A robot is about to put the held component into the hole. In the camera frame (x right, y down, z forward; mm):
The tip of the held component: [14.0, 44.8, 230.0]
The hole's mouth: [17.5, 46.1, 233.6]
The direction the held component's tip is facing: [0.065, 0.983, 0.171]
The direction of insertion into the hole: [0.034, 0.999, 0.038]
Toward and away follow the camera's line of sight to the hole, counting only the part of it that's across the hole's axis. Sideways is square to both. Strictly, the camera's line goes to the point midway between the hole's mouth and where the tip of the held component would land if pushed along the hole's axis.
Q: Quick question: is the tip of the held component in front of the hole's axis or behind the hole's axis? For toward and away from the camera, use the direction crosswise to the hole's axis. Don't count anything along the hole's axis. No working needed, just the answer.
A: In front

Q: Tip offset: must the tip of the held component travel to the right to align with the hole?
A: Yes

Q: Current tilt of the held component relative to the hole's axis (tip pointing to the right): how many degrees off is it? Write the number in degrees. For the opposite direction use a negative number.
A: 1

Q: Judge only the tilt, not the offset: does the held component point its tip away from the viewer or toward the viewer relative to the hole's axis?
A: Away
